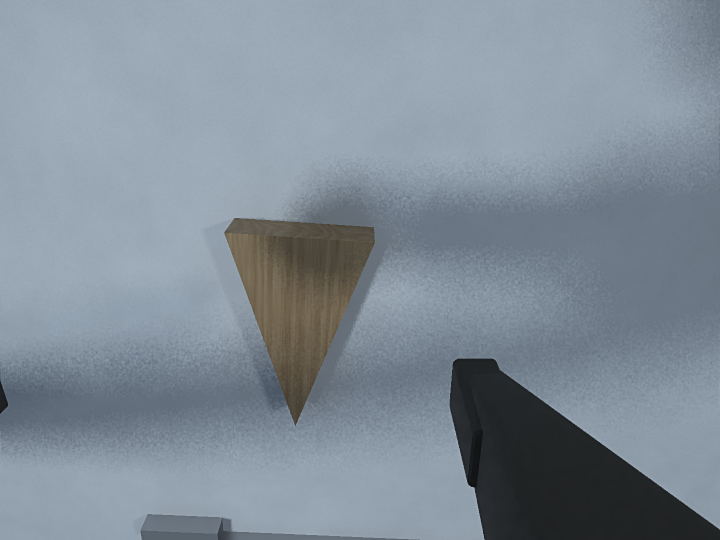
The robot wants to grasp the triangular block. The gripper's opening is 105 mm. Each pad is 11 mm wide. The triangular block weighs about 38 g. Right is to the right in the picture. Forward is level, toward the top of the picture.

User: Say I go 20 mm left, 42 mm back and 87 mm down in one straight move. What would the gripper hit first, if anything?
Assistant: Nothing
